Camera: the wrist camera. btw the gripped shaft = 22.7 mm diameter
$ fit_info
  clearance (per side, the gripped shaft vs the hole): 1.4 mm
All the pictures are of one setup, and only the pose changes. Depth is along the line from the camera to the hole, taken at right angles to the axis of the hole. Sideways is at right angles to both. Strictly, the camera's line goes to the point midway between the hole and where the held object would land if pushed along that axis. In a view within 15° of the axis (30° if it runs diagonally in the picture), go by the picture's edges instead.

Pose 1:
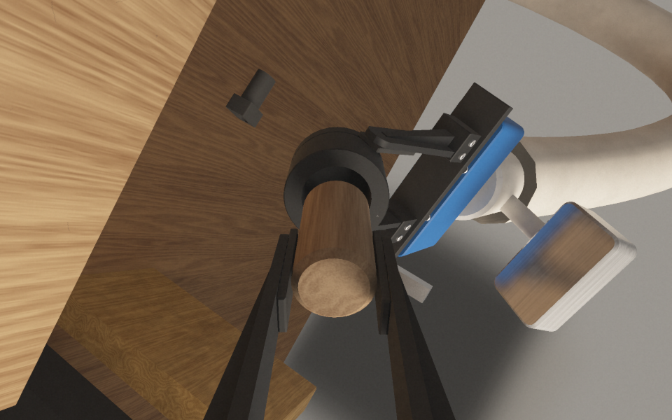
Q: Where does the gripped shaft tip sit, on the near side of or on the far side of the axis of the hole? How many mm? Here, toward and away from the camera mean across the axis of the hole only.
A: 0.0 mm
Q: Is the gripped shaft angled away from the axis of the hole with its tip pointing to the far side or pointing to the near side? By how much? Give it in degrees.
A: 0 deg
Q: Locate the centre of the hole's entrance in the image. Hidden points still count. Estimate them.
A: (336, 198)
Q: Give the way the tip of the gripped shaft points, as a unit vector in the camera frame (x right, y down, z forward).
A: [0.01, -0.46, 0.89]

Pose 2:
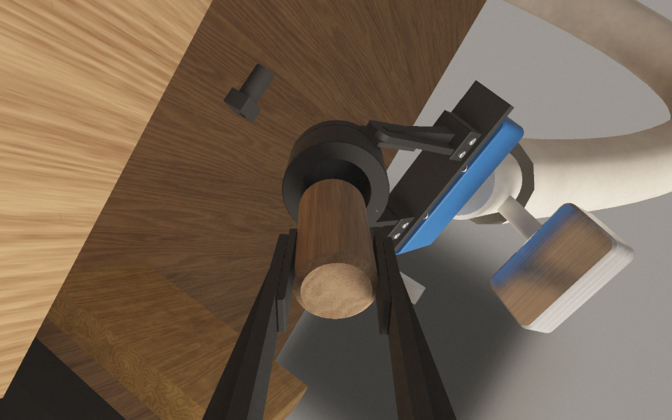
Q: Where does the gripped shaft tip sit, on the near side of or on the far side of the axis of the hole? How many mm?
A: 2.1 mm to the far side
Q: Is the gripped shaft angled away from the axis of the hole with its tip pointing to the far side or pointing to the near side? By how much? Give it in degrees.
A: 2 deg to the near side
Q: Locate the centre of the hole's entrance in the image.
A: (335, 192)
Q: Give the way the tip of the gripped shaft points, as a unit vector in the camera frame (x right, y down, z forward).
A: [-0.03, -0.50, 0.86]

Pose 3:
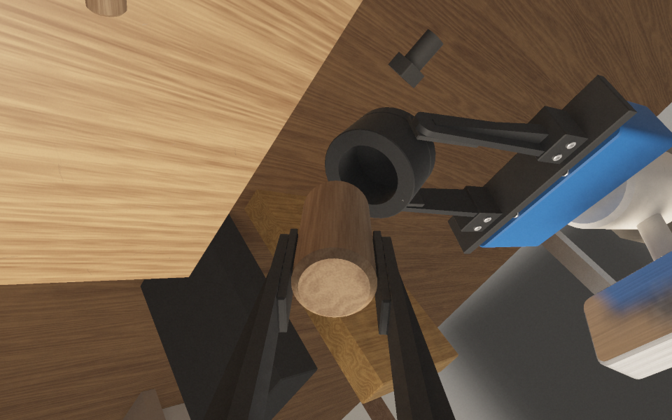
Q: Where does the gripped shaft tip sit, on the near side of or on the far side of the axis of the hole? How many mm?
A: 0.3 mm to the far side
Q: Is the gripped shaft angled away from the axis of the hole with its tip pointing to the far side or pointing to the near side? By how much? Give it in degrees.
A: 22 deg to the far side
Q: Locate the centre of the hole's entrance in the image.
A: (367, 176)
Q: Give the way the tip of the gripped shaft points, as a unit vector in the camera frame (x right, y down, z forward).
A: [0.01, -0.46, 0.89]
